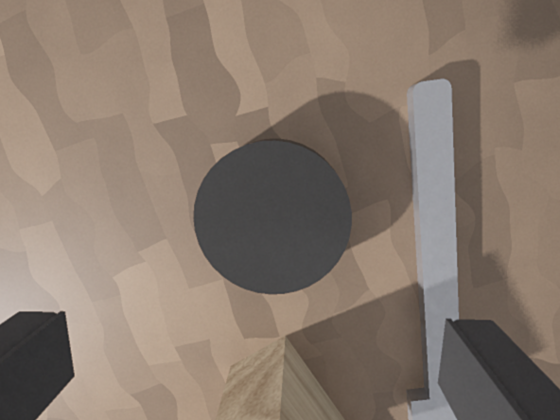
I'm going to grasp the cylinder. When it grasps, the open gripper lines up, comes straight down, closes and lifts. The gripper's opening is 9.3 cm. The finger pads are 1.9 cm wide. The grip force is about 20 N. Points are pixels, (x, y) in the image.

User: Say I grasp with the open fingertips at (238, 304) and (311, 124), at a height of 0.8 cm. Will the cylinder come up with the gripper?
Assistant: Yes.
